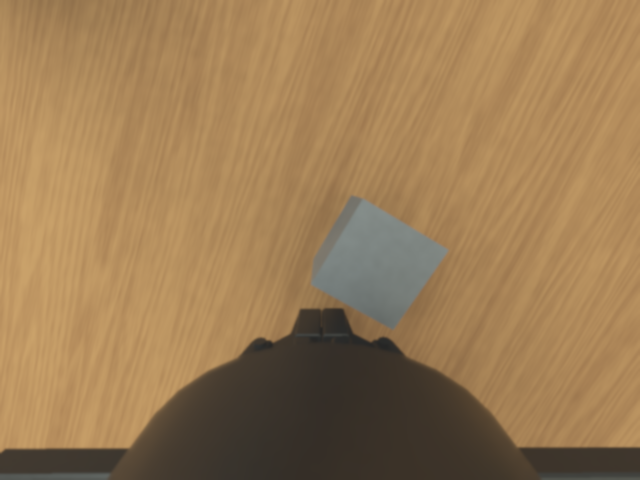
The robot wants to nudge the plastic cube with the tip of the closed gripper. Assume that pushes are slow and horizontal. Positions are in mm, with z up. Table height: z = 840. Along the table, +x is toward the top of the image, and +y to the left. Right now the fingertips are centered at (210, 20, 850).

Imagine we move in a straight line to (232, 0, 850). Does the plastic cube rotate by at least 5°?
Yes.

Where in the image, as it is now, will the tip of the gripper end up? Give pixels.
(368, 275)

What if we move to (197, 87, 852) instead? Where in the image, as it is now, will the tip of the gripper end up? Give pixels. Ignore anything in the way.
(178, 349)
